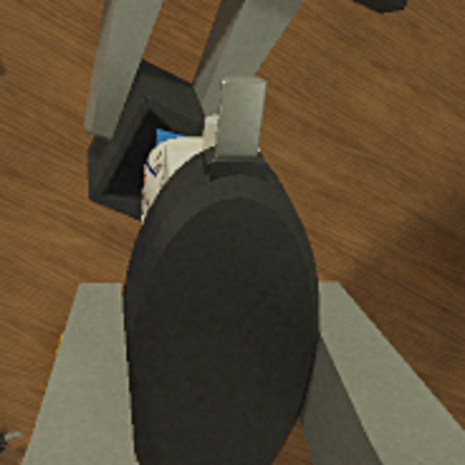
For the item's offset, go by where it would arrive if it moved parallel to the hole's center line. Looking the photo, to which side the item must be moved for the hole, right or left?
Left

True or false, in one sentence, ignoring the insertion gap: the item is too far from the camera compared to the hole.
False, it is not too far from the camera.

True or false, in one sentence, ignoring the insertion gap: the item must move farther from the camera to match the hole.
True, it must move farther from the camera.

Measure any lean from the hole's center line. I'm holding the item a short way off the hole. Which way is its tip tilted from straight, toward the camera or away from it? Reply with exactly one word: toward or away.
away

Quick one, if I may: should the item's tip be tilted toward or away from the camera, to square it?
Toward

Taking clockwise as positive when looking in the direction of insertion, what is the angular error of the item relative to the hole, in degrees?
-25°

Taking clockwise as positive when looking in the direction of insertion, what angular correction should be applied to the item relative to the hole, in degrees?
25°

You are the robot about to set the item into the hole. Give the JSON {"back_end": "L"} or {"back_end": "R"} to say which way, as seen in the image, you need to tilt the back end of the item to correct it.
{"back_end": "R"}

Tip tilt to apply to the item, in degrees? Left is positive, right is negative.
+2°

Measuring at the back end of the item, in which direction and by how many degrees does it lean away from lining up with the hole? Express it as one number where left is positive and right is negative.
+2°
